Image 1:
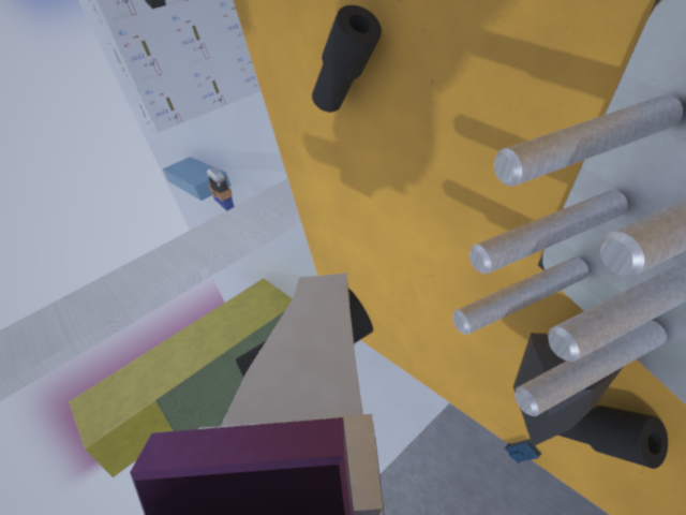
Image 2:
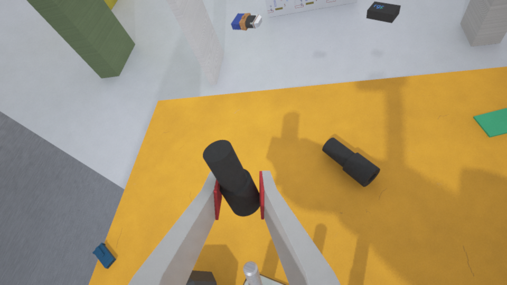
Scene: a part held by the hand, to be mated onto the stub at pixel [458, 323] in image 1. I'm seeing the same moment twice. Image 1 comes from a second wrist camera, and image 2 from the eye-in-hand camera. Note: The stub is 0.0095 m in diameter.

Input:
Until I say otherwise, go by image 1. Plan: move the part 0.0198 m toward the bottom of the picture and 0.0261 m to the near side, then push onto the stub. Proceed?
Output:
No. Swing the part's back end 8.4 degrees toward the top of the picture and 5.2 degrees to the near side, pivoting on its leading end. Then make that move, and slide it straight on.
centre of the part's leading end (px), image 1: (359, 309)
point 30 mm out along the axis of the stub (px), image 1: (385, 357)
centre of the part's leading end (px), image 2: (246, 202)
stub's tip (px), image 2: (250, 267)
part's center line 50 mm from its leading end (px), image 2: (217, 152)
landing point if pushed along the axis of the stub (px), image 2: (251, 222)
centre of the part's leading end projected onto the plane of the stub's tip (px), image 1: (410, 287)
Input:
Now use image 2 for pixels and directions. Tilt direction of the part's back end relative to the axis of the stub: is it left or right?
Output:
left
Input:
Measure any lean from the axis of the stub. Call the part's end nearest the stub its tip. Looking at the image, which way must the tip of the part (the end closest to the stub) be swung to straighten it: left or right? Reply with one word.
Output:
left
